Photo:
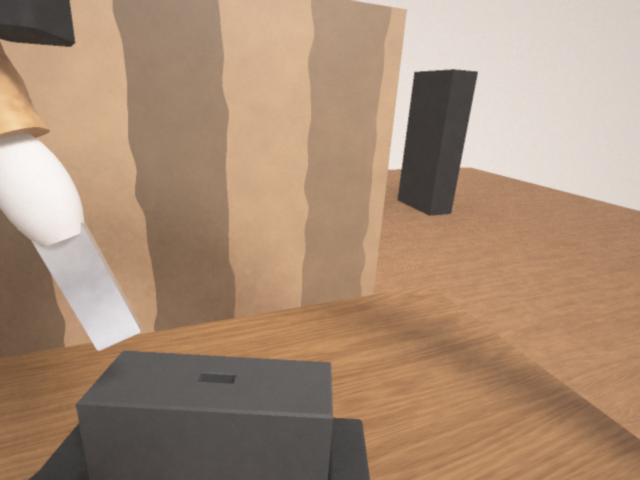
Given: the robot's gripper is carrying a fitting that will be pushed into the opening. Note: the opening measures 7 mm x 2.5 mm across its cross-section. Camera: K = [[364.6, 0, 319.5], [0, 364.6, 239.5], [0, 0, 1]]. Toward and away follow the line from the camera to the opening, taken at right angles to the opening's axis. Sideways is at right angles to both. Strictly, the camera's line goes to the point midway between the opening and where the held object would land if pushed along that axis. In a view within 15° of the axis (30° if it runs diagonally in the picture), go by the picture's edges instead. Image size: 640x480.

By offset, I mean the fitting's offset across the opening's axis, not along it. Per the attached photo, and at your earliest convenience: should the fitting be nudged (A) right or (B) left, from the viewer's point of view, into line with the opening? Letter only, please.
A
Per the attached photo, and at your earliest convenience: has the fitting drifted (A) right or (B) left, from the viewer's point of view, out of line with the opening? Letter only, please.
B
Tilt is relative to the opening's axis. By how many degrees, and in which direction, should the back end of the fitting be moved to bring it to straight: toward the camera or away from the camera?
10°, toward the camera
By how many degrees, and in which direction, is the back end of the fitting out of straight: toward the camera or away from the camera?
10°, away from the camera
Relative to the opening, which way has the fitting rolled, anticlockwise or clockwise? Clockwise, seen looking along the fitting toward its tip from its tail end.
Anticlockwise
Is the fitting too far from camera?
No
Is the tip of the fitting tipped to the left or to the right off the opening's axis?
Right
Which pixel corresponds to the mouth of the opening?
(216, 377)
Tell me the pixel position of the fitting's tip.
(120, 339)
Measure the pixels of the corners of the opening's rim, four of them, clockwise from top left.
(201, 372), (236, 374), (233, 382), (196, 380)
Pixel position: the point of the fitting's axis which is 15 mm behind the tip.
(68, 247)
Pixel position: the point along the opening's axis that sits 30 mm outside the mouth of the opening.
(211, 231)
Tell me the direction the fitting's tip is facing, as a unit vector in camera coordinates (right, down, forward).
[0.32, 0.90, 0.28]
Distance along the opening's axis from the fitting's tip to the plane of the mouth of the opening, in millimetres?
16.9 mm
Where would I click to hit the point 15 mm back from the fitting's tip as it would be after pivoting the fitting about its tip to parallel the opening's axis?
(108, 242)
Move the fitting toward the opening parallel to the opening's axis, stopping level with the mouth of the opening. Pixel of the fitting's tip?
(132, 429)
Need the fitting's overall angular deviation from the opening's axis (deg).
22
